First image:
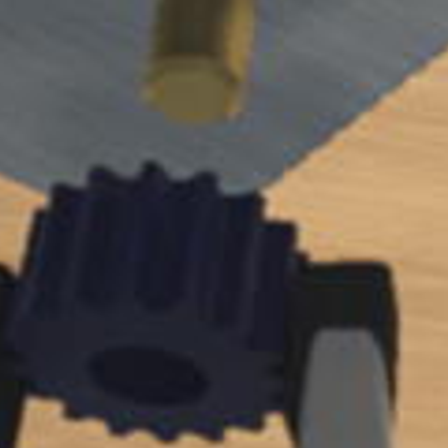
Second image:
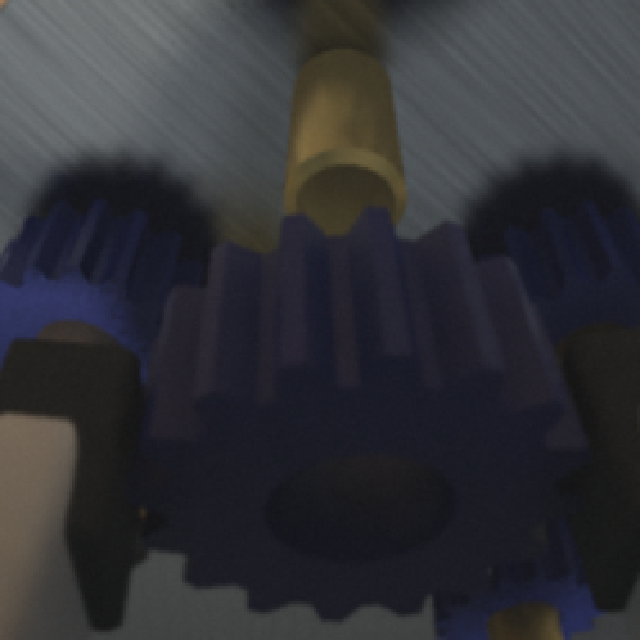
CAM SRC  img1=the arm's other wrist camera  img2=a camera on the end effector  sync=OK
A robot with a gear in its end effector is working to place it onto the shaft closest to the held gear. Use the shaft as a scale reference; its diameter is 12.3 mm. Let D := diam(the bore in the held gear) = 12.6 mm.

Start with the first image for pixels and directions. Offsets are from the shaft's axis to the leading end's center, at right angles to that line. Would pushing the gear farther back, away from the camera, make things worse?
No

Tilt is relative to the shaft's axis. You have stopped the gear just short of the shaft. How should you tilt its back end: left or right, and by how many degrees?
Right, 2.4°

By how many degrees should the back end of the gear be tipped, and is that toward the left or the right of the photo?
2.4°, toward the right.

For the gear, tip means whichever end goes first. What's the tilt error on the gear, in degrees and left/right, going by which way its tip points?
2.4° right
